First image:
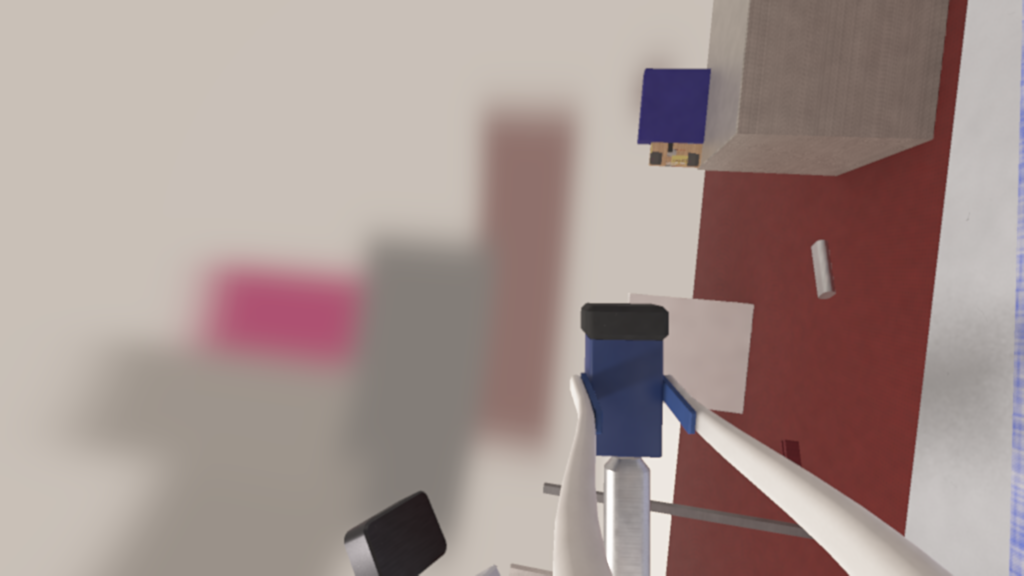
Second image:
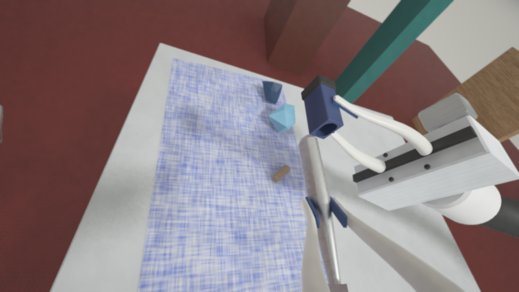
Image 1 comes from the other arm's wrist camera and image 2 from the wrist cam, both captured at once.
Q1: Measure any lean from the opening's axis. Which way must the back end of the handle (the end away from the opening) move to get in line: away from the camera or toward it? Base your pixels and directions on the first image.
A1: Away from the camera

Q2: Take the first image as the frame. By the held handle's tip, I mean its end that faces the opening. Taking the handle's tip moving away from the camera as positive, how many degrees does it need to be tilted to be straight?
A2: -2.8°

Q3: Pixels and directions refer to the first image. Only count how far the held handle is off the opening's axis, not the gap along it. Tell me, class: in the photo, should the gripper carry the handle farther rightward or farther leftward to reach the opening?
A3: It should carry it farther leftward.

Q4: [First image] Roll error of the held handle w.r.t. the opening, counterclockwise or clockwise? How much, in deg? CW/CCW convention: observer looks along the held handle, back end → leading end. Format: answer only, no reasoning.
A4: counterclockwise, 0.3 degrees

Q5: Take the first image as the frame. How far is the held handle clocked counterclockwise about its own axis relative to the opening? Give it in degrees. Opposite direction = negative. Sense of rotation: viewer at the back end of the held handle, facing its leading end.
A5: 0.3

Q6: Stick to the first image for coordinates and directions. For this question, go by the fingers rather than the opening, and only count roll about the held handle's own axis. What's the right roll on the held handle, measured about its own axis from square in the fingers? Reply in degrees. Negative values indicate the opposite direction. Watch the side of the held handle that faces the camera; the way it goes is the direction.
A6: 29.2

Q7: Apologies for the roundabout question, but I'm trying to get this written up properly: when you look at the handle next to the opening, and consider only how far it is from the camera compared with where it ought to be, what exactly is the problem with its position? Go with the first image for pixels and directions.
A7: It's too far from the camera

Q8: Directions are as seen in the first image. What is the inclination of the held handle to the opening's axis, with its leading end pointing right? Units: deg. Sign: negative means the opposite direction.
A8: -0.5
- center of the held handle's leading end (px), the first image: (626, 456)
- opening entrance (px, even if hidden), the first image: (621, 447)
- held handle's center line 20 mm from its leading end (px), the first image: (626, 513)
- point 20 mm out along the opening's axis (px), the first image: (620, 509)
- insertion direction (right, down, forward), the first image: [0.01, -1.00, 0.00]
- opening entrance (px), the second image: (326, 130)
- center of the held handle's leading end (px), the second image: (306, 138)
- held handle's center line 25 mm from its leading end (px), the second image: (312, 169)
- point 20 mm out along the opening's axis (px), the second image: (330, 152)
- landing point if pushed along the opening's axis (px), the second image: (305, 127)
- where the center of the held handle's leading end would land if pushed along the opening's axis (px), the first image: (627, 431)

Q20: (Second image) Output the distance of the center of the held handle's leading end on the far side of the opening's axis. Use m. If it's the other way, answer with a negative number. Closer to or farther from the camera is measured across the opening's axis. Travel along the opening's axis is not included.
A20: -0.008

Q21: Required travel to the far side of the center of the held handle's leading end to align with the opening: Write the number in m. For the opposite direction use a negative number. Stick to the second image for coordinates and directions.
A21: 0.008

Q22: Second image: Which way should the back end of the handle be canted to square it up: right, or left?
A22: It should be canted left.
